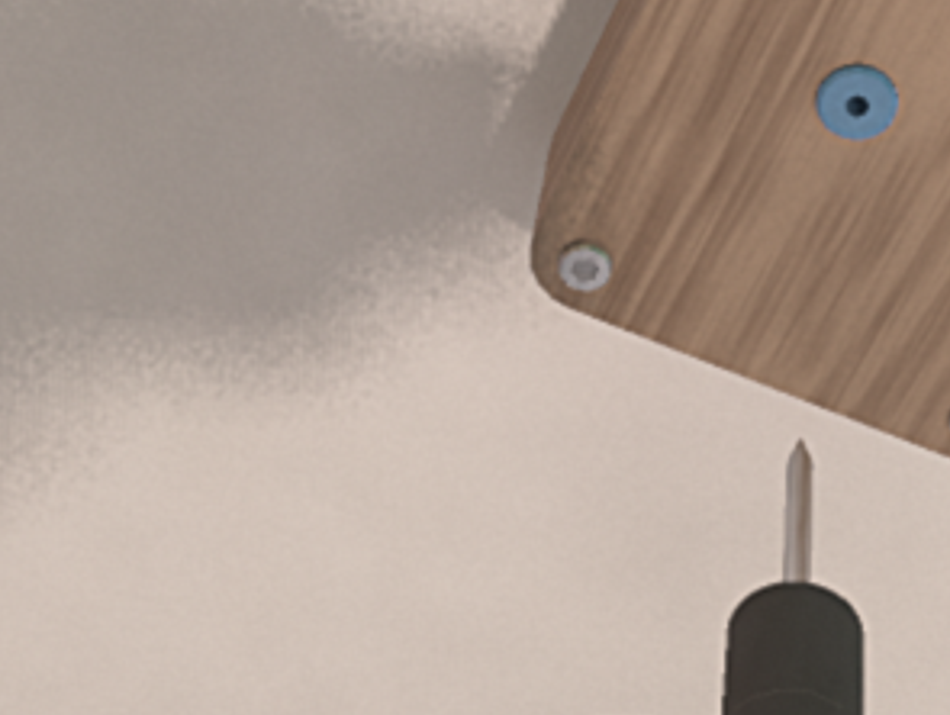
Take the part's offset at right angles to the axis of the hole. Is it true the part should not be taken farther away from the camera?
No
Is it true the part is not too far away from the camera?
Yes
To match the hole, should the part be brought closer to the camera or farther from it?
Farther
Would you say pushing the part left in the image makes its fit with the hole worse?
Yes
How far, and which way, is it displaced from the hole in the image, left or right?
5.0 mm left
